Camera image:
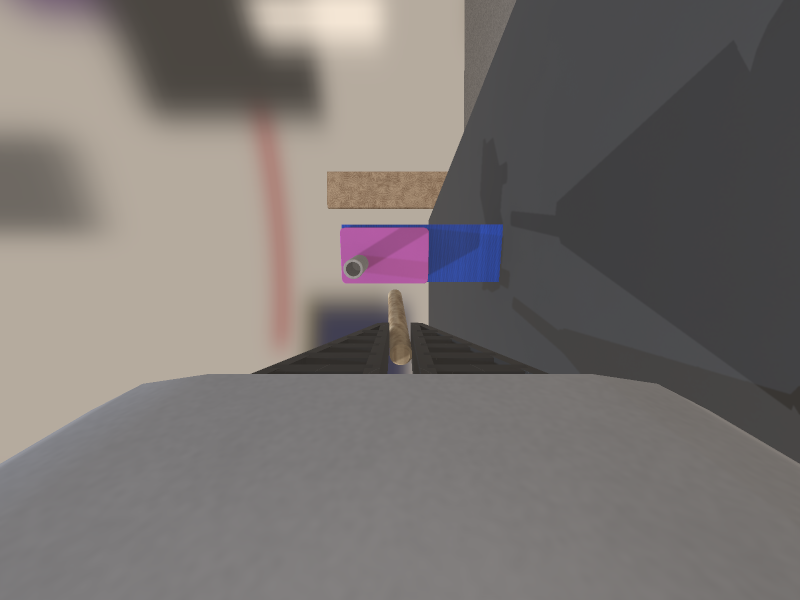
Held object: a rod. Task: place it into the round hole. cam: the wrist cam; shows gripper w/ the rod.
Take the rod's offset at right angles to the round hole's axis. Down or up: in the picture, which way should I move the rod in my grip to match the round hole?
up

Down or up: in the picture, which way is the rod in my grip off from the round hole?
down

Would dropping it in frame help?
No

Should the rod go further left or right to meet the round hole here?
left

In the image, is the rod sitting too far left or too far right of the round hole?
Right

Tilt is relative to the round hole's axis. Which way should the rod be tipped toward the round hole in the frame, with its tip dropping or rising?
dropping

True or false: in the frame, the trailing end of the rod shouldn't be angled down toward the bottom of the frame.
True

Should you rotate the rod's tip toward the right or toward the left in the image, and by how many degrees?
Toward the right, 2.7°

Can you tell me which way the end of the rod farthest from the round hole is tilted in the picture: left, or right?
Right

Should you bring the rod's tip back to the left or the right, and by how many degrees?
The right, 2.7°
